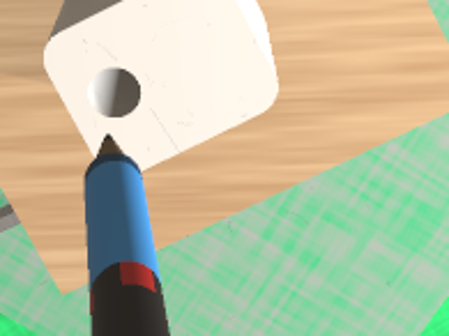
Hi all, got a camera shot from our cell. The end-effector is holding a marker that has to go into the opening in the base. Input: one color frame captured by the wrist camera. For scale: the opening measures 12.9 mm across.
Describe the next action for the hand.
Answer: Tilt the marker's back end 7 degrees left and 3 degrees farther from the camera, pivoting on its leading end. Then slide it straight in.
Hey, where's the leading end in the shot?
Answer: (107, 136)
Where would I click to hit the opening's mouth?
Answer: (114, 92)
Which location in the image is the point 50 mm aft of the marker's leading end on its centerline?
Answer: (121, 252)
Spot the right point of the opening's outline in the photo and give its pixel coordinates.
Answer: (140, 97)
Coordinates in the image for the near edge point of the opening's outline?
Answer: (119, 67)
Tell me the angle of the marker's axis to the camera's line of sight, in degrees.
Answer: 23 degrees
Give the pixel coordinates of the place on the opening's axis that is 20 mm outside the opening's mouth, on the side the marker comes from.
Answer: (107, 127)
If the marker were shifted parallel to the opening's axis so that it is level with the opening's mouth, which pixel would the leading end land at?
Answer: (116, 92)
